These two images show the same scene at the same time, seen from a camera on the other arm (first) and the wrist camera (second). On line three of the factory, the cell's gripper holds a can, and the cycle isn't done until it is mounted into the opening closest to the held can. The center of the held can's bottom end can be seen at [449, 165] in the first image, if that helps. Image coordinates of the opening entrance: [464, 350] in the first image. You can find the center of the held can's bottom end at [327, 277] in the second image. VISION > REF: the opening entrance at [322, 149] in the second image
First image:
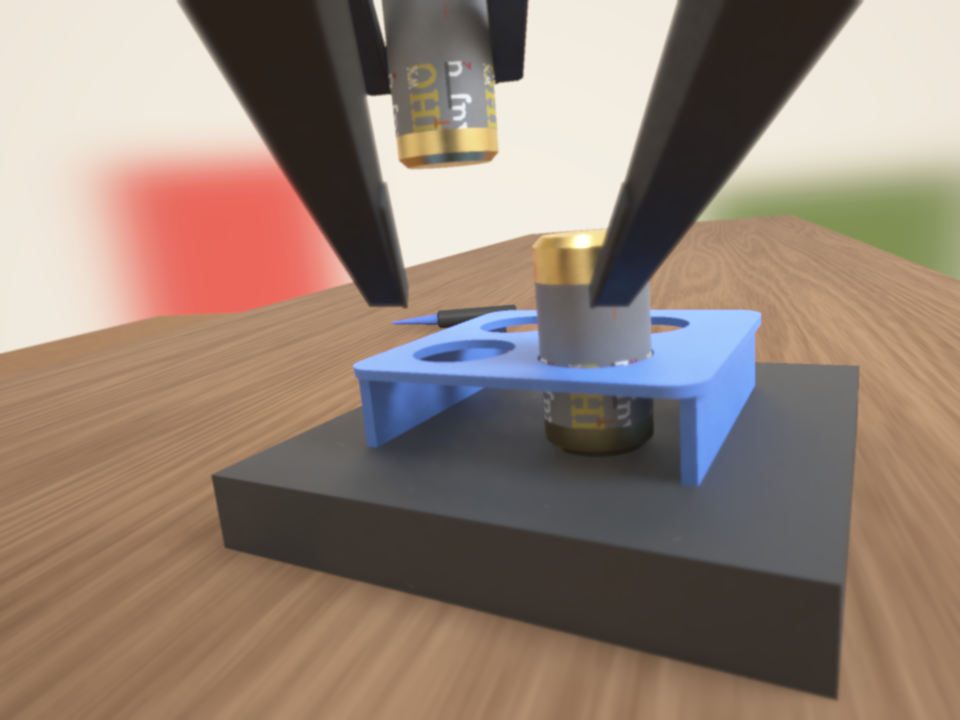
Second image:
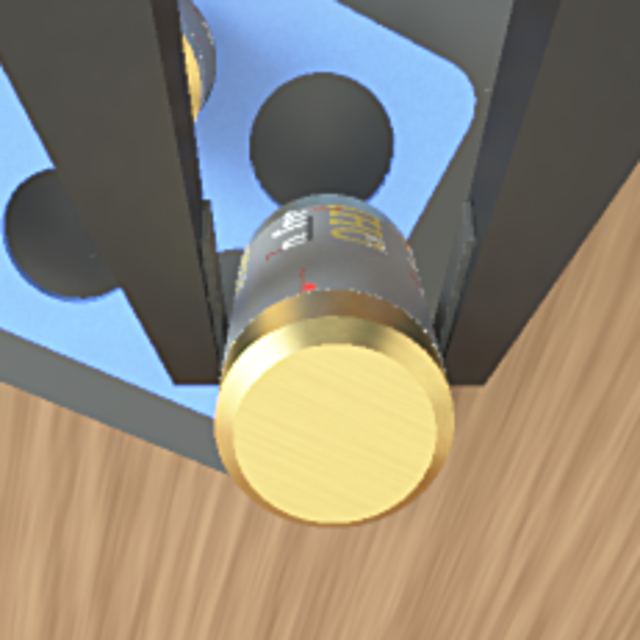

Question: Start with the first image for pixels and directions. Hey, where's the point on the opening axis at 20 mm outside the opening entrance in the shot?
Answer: [456, 267]
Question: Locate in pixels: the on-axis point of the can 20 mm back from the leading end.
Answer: [441, 75]
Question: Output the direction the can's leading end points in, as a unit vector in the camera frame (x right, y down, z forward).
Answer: [0.08, 0.97, 0.22]
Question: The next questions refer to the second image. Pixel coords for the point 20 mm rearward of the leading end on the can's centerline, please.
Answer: [329, 334]
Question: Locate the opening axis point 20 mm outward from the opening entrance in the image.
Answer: [324, 180]
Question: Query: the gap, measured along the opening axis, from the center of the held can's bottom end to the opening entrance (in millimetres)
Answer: 43.6
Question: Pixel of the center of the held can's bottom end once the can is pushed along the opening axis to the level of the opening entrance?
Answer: [321, 191]
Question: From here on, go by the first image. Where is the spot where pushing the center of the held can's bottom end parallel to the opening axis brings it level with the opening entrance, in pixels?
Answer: [466, 344]
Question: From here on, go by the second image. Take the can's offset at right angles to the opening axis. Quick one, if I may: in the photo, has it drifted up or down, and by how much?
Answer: Down, 7.1 mm
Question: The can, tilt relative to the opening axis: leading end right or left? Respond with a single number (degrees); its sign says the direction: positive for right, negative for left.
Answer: 0
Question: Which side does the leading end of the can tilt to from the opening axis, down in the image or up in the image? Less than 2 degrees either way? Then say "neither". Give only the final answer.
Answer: neither
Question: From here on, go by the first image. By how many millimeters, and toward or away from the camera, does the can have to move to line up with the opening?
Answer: 7.1 mm toward the camera.
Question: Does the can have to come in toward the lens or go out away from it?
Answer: in
